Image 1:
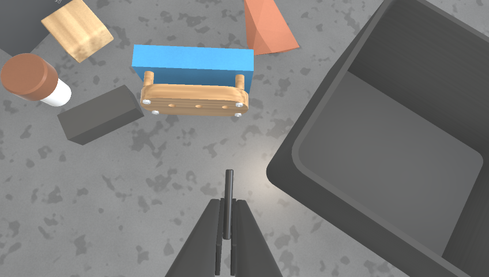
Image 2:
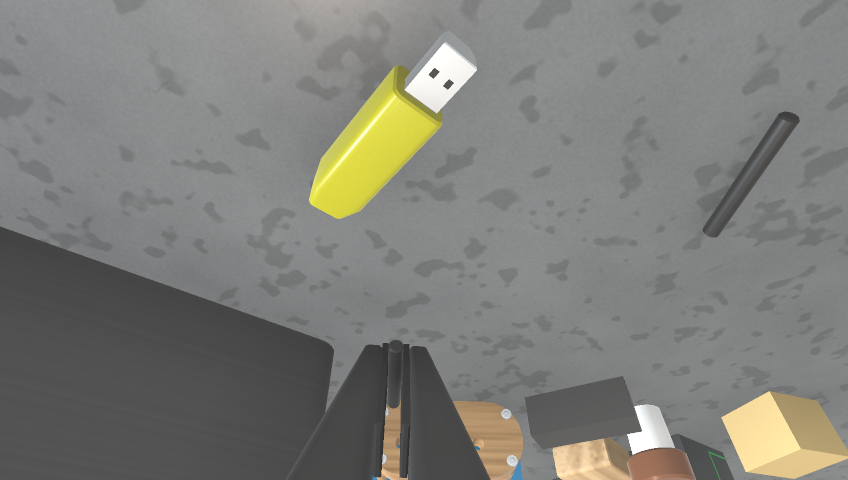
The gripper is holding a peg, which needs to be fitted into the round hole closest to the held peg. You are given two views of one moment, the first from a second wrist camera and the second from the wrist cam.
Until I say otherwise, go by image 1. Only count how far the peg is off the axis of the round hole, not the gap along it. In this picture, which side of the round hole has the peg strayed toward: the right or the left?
It has strayed toward the right.
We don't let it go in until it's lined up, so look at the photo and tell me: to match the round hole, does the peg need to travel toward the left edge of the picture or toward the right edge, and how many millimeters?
Toward the left edge, 3.0 mm
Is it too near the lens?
Yes
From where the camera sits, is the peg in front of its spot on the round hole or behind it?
in front
